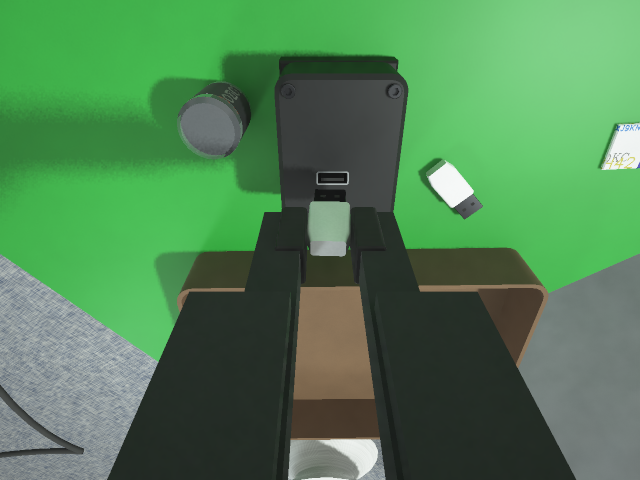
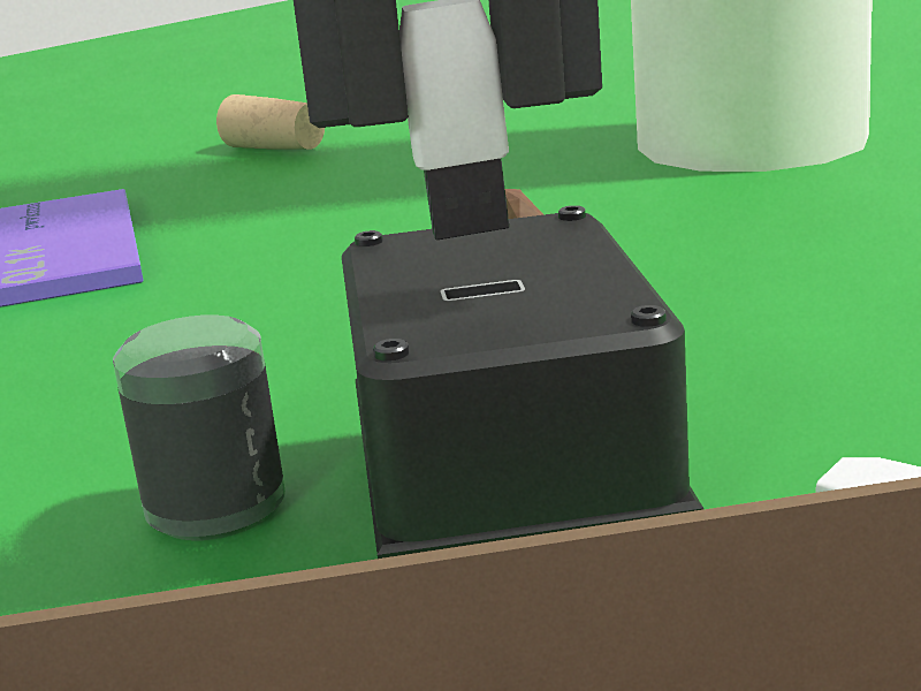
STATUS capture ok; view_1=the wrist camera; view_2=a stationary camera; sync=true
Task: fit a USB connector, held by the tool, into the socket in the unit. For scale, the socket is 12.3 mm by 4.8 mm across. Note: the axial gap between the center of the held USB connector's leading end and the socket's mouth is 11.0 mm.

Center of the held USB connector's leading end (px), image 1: (330, 194)
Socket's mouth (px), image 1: (332, 178)
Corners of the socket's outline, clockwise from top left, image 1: (317, 172), (347, 172), (347, 183), (317, 183)
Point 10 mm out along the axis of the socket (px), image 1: (333, 188)
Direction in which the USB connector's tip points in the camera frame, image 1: [0.04, -0.58, 0.81]
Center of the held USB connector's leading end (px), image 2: (470, 230)
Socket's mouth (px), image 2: (482, 290)
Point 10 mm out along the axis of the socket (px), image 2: (477, 232)
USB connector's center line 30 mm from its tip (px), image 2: (445, 42)
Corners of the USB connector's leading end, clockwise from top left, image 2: (432, 232), (505, 220), (510, 228), (435, 241)
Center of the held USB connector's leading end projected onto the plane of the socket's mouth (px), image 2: (476, 294)
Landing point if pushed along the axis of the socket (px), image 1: (329, 182)
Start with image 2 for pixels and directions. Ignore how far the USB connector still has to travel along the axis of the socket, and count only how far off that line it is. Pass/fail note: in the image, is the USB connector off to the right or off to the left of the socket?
Off to the left
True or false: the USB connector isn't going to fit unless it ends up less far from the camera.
False
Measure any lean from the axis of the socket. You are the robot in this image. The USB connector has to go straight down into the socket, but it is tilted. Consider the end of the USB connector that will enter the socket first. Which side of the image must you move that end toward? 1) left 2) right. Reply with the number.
1
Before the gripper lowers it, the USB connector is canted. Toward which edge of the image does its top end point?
Left
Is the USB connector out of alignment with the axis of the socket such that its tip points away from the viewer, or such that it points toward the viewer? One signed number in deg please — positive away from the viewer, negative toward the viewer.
2
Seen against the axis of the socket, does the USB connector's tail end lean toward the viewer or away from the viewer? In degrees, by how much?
Toward, 2°
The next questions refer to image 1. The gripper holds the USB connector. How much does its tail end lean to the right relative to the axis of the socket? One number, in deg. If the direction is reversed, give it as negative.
-3
